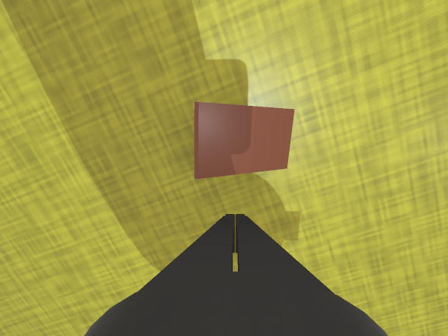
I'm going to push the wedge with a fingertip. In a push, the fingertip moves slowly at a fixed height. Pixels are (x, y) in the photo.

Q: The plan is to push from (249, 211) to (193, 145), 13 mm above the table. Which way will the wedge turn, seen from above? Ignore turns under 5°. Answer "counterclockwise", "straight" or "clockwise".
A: clockwise
